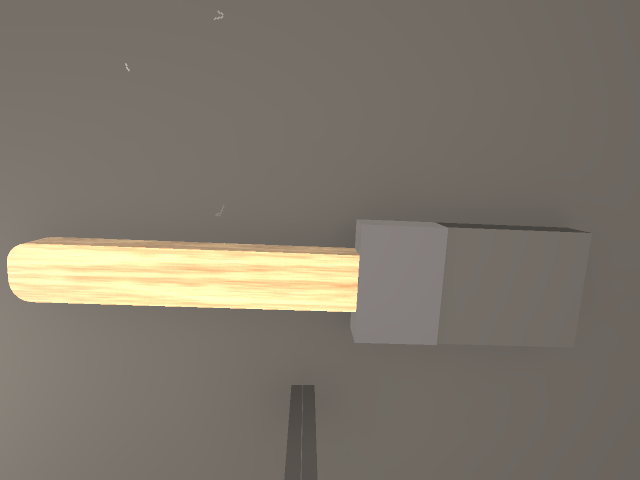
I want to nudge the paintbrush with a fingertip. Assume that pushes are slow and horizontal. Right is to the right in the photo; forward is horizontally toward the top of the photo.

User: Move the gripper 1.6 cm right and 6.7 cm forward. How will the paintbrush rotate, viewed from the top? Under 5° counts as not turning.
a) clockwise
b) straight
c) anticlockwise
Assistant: a
